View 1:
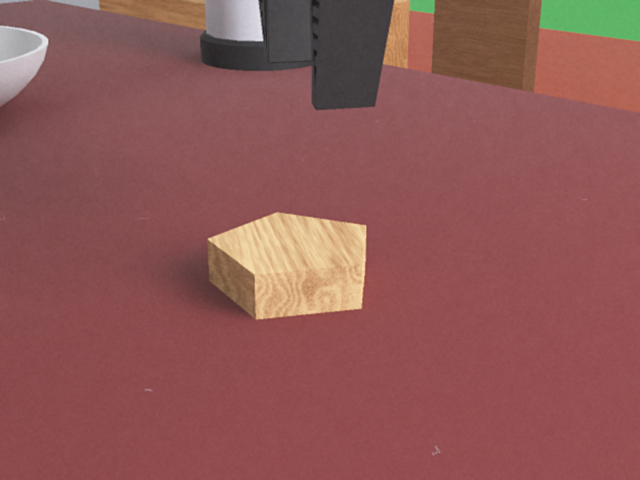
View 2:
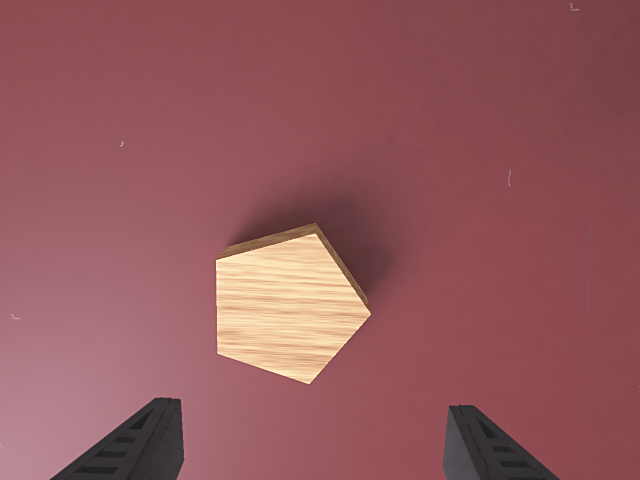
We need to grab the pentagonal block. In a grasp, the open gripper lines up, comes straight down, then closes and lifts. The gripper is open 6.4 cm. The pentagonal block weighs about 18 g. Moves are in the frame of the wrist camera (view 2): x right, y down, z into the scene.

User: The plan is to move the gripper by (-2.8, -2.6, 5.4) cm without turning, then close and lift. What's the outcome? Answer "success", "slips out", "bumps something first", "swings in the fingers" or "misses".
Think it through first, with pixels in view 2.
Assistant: Open fingertips: (146, 296) and (327, 300)
Their height above the table: 0.8 cm
Way in: a finger hits the pentagonal block at (329, 285).
Answer: bumps something first
